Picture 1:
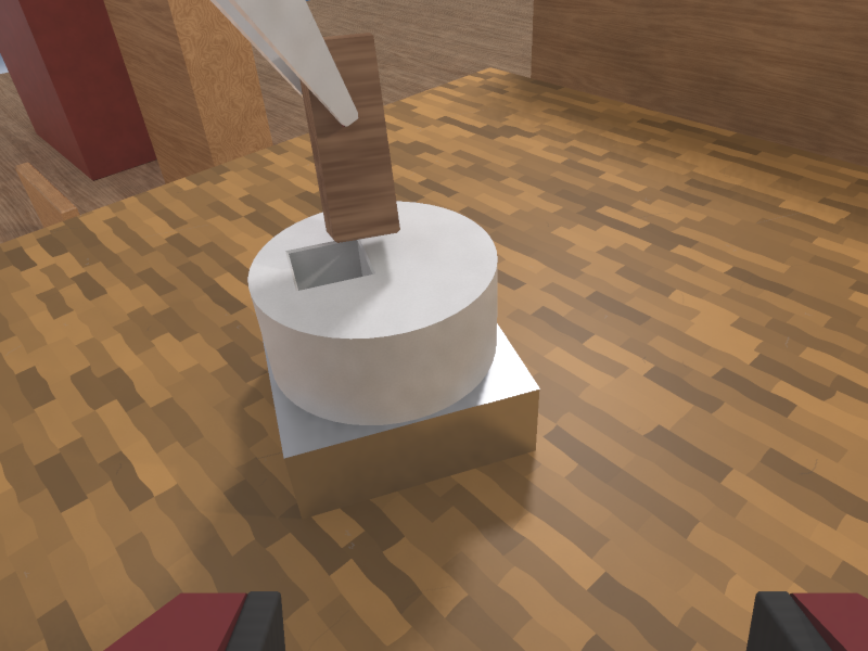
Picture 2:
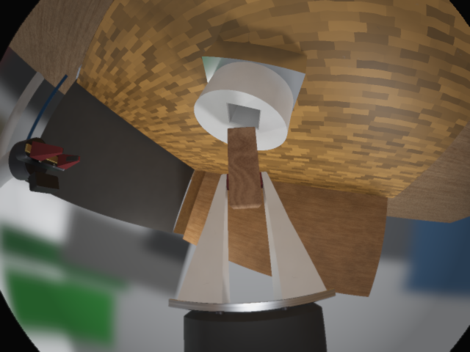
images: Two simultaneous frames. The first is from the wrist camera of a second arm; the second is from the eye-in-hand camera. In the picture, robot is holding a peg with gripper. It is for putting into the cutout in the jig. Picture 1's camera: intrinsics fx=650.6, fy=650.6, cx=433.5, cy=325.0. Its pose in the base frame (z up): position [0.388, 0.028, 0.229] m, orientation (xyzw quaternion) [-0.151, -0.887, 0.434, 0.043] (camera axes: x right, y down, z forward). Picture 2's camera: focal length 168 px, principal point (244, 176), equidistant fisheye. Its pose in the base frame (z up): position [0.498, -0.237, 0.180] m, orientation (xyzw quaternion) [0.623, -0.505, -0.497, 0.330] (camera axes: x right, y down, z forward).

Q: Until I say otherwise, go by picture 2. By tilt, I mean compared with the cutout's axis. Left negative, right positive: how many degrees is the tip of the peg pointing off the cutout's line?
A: -20°
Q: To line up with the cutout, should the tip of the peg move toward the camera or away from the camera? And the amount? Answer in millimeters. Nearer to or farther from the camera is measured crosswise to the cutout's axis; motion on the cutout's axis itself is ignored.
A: 15.2 mm toward
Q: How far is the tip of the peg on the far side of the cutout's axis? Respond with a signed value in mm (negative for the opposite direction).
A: 15.2
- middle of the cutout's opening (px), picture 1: (329, 261)
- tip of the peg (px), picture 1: (362, 233)
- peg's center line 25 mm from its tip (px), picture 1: (352, 172)
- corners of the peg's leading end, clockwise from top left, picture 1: (329, 234), (384, 225), (397, 232), (337, 243)
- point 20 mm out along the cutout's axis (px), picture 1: (321, 219)
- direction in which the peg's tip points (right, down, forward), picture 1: [0.12, 0.94, 0.31]
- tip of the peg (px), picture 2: (241, 133)
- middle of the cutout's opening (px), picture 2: (243, 116)
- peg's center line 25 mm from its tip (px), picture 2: (242, 155)
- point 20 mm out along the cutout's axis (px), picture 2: (237, 133)
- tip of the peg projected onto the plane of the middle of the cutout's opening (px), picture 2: (244, 126)
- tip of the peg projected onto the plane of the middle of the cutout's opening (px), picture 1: (365, 253)
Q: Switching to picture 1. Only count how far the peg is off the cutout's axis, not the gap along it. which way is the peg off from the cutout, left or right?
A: right
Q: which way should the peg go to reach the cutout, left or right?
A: left
